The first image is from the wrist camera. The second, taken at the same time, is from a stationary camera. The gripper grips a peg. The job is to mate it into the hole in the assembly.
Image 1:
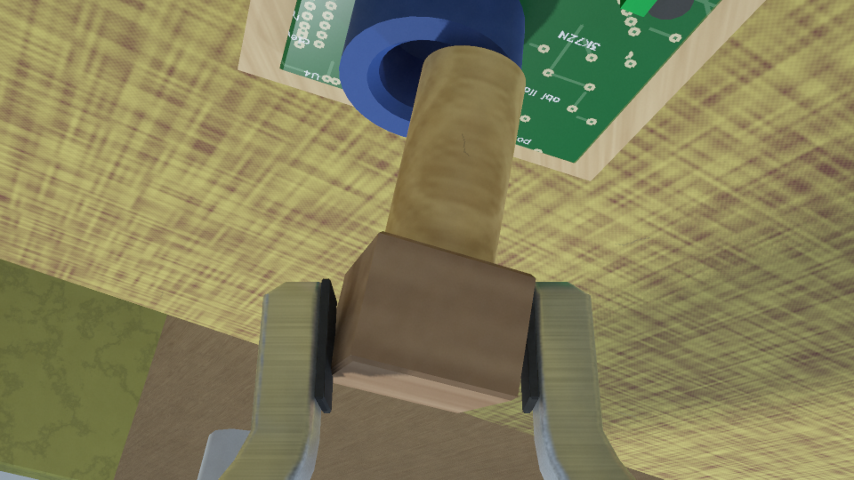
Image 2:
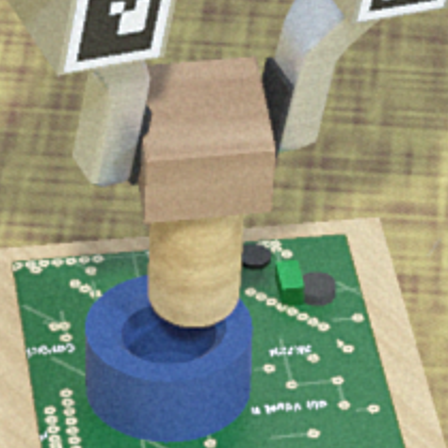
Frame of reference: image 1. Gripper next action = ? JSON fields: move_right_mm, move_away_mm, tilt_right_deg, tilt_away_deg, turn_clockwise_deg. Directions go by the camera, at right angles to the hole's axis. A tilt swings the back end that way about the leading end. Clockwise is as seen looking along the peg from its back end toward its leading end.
{"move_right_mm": -6.2, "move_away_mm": 4.8, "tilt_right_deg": 3, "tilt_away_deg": -11, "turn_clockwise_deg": 0}
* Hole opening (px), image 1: (428, 85)
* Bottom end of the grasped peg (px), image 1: (473, 77)
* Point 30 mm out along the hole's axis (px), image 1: (399, 264)
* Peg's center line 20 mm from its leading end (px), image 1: (447, 206)
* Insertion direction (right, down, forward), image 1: [0.12, -0.85, 0.51]
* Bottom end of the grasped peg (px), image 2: (193, 291)
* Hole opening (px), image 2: (169, 326)
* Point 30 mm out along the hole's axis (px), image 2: (170, 177)
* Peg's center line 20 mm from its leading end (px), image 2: (197, 210)
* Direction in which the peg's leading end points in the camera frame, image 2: [-0.10, 0.68, 0.73]
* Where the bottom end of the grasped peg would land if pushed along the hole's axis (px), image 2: (193, 298)
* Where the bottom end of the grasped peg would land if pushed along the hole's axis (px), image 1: (474, 68)

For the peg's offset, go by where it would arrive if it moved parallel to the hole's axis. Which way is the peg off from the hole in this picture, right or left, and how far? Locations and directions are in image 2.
Right, 3.8 mm

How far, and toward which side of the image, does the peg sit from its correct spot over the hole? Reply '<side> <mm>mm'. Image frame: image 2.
right 3.8mm
